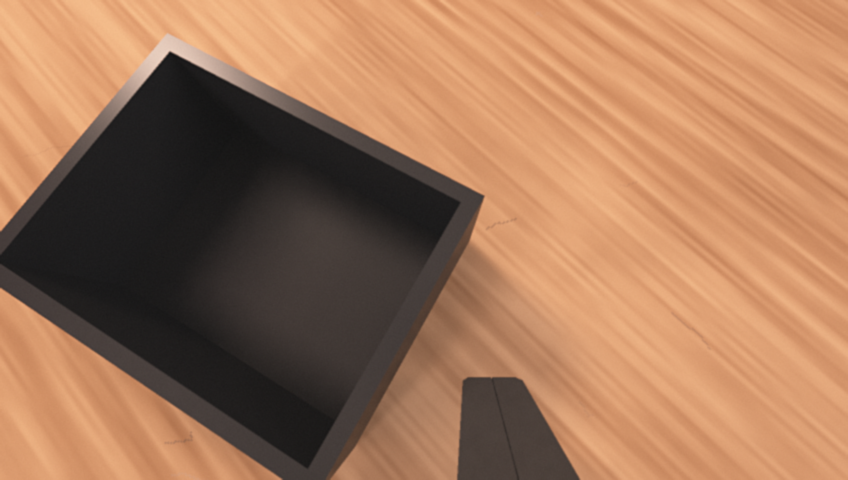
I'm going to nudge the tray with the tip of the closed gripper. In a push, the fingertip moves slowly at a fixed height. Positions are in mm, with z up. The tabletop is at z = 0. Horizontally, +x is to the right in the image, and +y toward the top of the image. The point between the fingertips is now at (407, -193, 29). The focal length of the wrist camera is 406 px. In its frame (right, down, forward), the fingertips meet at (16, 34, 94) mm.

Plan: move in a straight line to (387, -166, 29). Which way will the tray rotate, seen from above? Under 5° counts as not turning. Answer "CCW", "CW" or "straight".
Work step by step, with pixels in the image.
The push goes from (491, 384) to (404, 271).
In the image, it goes mostly up.
The center of mass is at (272, 255). Projected to the push's height, it's at (253, 244).
The push's line passes right of the center of mass.
Pushing up, right of the center of mass, turns it counterclockwise.
Answer: CCW

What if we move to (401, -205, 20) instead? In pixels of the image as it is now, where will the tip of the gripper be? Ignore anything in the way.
(462, 433)

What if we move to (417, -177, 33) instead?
(532, 312)

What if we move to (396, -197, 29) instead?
(444, 403)

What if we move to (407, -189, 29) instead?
(490, 365)

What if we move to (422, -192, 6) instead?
(530, 371)

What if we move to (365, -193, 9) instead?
(332, 377)
